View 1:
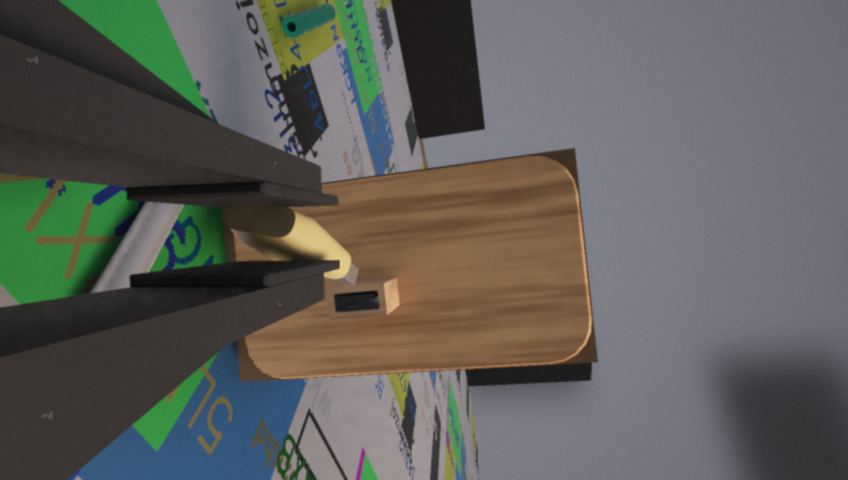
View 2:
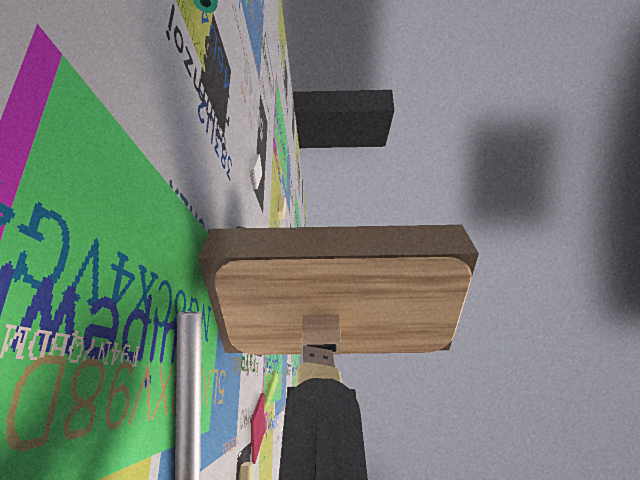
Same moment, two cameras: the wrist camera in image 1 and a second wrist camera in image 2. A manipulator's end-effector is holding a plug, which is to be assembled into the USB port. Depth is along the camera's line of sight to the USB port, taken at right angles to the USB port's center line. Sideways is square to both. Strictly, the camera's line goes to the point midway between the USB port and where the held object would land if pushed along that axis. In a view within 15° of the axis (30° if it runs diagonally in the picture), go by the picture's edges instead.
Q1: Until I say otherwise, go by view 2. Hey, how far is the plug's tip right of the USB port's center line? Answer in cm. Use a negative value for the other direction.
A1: -0.20
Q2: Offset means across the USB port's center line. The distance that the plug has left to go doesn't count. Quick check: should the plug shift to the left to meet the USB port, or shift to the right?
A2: It should shift to the right.
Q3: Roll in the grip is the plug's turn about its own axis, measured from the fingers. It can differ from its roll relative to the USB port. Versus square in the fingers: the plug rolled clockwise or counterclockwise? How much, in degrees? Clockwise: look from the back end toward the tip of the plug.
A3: Clockwise, 10.9°
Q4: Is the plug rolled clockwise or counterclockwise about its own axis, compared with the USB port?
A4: Clockwise
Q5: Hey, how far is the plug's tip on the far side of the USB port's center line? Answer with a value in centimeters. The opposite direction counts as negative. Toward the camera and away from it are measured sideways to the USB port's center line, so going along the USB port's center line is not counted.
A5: -0.89
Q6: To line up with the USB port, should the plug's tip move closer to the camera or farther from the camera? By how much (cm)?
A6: Farther, 0.89 cm
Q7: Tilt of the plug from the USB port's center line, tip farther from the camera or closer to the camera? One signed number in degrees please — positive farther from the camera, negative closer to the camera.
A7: +19.2
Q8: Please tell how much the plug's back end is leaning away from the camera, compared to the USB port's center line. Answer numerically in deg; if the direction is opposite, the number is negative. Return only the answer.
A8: -19.2
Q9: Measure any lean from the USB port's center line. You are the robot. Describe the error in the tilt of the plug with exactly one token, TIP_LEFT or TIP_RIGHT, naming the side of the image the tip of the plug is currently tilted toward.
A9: TIP_LEFT
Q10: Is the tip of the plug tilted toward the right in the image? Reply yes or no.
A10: no
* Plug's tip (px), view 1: (335, 273)
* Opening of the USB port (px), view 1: (356, 301)
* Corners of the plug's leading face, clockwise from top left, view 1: (315, 260), (359, 268), (354, 285), (310, 277)
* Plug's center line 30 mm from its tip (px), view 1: (284, 235)
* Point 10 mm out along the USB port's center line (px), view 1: (343, 308)
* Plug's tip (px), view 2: (316, 352)
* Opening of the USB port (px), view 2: (321, 348)
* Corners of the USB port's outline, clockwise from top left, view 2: (306, 344), (336, 344), (336, 351), (306, 352)
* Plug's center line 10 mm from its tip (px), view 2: (317, 368)
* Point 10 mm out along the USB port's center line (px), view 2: (321, 368)
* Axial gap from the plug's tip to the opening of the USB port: 0.87 cm
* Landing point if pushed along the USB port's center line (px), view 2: (316, 334)
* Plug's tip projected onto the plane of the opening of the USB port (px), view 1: (346, 269)
